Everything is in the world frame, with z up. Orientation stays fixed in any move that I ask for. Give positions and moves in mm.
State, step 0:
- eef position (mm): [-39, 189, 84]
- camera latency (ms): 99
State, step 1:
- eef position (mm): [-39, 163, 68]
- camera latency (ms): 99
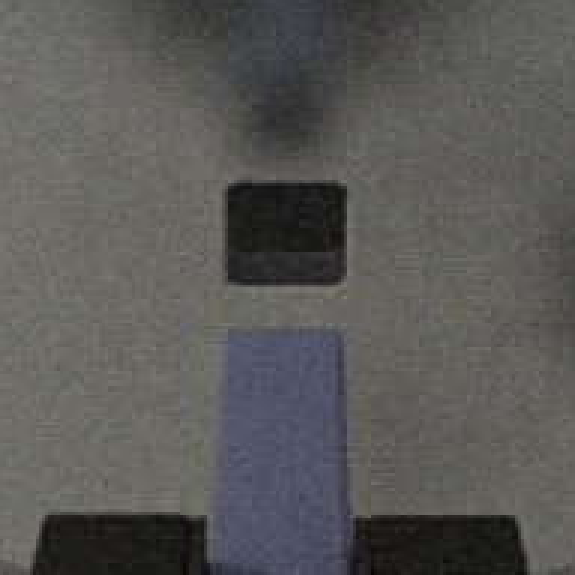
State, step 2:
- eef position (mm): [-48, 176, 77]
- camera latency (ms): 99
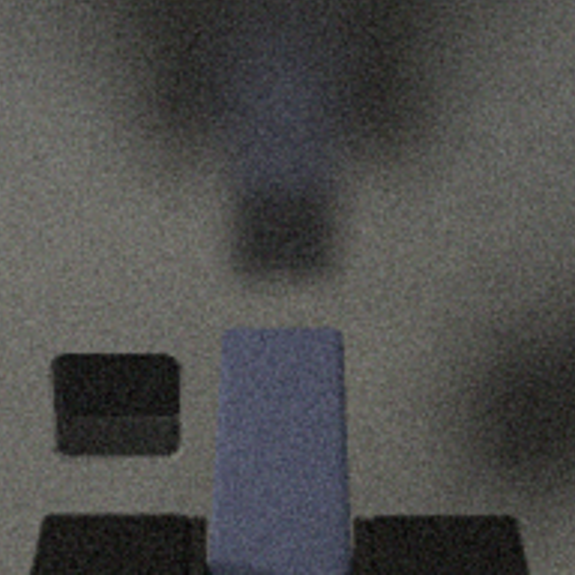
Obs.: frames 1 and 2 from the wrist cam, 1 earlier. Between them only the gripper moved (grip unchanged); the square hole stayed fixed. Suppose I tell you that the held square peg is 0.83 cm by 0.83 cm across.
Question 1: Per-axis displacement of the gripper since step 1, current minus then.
[-9, 13, 9]
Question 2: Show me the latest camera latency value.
99 ms
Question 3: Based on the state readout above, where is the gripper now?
[-48, 176, 77]
